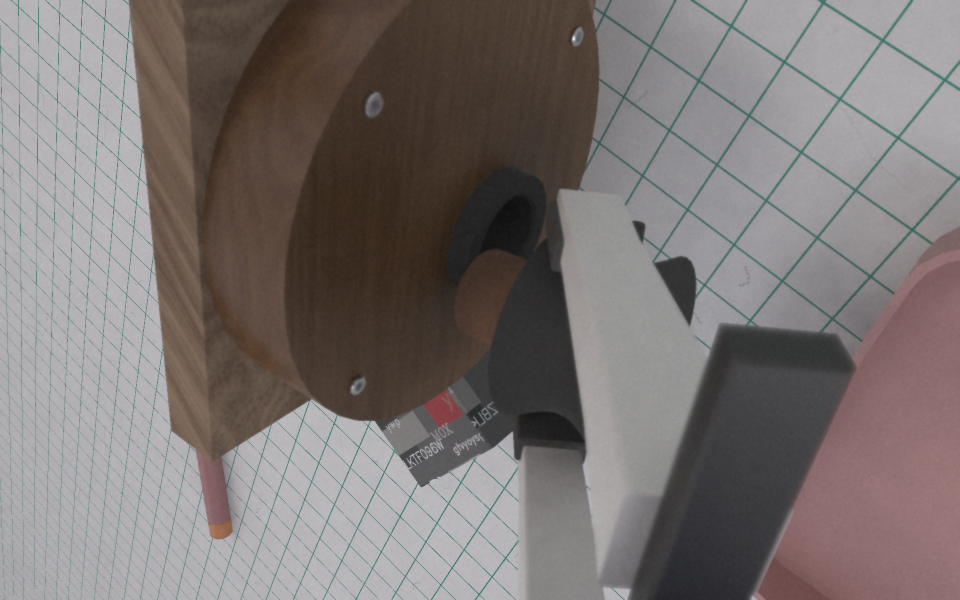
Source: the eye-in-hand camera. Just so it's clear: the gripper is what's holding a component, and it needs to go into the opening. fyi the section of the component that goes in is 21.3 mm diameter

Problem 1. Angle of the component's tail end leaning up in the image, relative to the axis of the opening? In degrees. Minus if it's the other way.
+4

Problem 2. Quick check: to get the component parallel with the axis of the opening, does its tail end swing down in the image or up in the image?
Down

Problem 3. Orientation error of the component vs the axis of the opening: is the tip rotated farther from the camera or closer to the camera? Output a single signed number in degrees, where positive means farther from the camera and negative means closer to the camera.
+2

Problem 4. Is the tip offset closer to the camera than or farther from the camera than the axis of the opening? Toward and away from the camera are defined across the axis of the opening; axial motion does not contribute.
Closer
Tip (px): (480, 290)
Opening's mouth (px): (508, 239)
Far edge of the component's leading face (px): (499, 298)
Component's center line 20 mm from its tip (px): (552, 321)
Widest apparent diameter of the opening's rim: 91 px
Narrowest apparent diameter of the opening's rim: 40 px
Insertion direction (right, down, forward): [-0.79, -0.41, 0.45]
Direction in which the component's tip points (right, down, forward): [-0.80, -0.35, 0.49]

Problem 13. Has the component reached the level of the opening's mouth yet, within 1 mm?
Yes
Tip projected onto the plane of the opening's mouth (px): (477, 289)
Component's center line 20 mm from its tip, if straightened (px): (551, 327)
